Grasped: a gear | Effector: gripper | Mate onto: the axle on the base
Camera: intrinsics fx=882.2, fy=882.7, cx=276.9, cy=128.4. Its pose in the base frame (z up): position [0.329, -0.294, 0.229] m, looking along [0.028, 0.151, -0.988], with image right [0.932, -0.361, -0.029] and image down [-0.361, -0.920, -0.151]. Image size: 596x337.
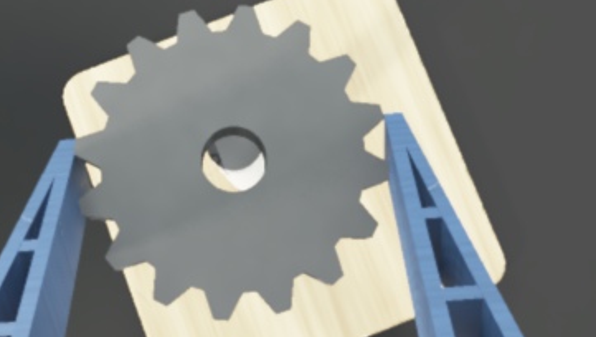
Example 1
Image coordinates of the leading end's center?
[233, 165]

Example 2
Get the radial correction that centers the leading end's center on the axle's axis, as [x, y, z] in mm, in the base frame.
[1.6, 5.2, 0.0]

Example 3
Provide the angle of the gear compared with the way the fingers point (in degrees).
46°

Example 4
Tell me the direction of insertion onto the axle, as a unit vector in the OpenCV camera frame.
[0.03, 0.15, 0.99]

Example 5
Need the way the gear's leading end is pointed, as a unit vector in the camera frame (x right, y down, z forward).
[-0.06, 0.16, 0.99]

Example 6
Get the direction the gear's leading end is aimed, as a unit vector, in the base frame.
[-0.08, 0.02, -1.00]

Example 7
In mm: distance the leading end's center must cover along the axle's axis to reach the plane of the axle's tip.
Unclear when looking along the axis: probably 0 to 8 mm. A look from the side would settle it.

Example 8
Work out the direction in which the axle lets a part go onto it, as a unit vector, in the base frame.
[0.00, 0.00, -1.00]

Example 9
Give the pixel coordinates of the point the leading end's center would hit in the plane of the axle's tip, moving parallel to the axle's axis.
[235, 169]

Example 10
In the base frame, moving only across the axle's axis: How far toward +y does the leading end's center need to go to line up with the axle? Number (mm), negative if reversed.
5.2

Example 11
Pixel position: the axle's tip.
[234, 142]

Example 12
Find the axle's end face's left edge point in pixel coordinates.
[205, 142]

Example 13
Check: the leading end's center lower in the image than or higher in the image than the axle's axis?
lower

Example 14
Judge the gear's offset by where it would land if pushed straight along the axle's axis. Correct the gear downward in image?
No

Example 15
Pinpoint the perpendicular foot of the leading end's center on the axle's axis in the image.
[232, 138]

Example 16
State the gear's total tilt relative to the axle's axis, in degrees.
5°
